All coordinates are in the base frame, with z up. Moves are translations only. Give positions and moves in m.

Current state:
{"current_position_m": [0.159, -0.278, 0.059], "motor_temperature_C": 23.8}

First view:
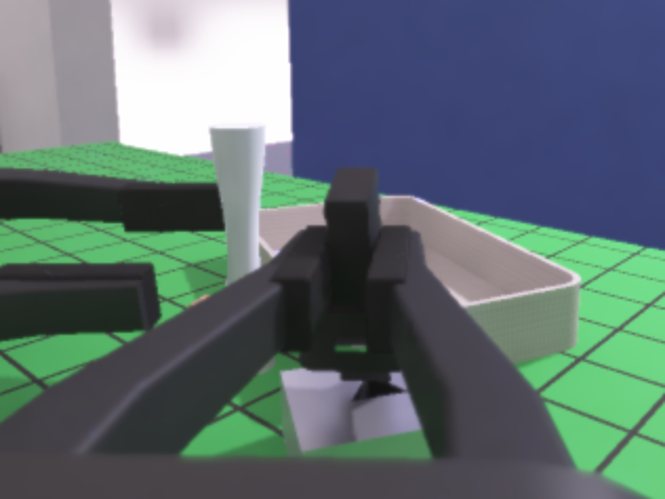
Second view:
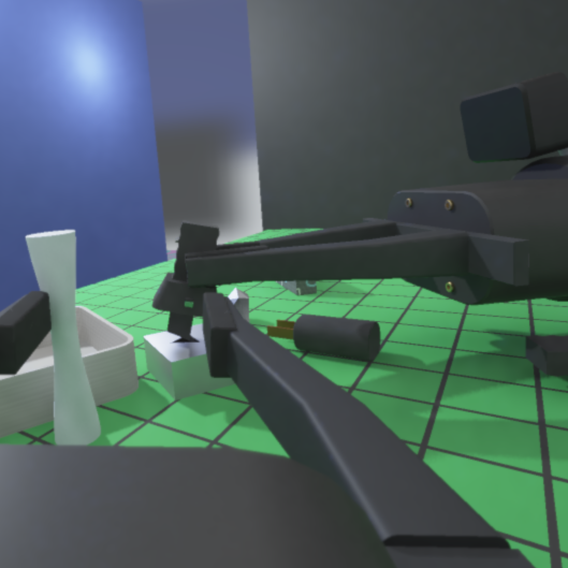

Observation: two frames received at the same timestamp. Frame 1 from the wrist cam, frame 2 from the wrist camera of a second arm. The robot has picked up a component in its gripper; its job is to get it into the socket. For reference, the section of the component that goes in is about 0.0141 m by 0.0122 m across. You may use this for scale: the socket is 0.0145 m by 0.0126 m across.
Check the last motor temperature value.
23.8 C
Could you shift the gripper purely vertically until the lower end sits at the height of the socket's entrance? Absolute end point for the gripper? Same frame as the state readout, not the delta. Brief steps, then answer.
Now at [0.159, -0.278, 0.059]
Move by [0.000, 0.000, -0.004]
x: 0.159 + 0.000 = 0.159
y: -0.278 + 0.000 = -0.278
z: 0.059 - 0.004 = 0.055
Answer: [0.159, -0.278, 0.055]
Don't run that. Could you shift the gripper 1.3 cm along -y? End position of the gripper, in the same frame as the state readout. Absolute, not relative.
[0.159, -0.291, 0.059]
